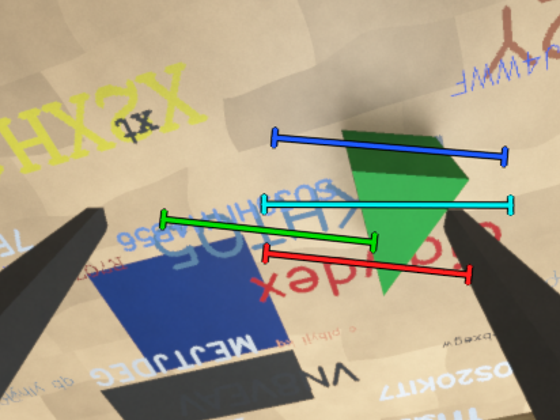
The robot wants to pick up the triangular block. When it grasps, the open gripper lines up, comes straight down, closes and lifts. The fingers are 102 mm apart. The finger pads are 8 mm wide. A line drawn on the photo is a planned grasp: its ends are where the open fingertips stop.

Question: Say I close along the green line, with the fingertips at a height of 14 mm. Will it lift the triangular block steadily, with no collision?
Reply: No
